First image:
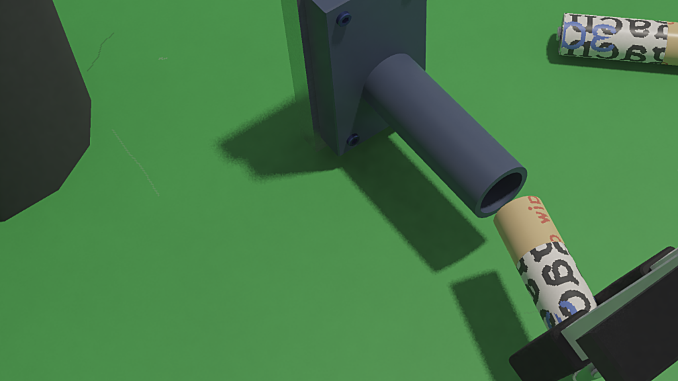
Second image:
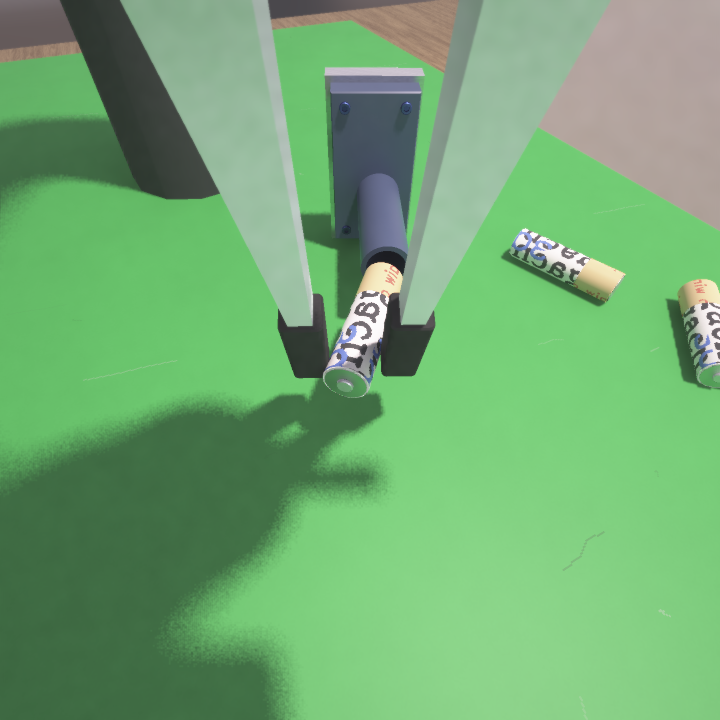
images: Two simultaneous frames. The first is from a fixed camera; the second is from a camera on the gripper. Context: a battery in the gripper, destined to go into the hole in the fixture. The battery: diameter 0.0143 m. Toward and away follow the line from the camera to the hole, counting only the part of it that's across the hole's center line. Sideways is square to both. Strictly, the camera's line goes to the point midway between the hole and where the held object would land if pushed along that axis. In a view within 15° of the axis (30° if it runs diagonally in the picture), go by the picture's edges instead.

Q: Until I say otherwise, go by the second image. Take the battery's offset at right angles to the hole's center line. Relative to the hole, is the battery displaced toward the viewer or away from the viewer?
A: Toward the viewer
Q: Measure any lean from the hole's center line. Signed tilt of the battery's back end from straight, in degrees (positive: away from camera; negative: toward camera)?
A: -3°
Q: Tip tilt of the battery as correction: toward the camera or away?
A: As correction, the tip should be tilted 3° toward the camera.
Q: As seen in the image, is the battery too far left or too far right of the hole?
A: Too far left
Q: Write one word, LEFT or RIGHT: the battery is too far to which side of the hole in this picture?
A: LEFT
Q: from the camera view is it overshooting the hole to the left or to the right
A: to the left
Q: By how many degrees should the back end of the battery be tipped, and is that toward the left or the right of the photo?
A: 17°, toward the right.
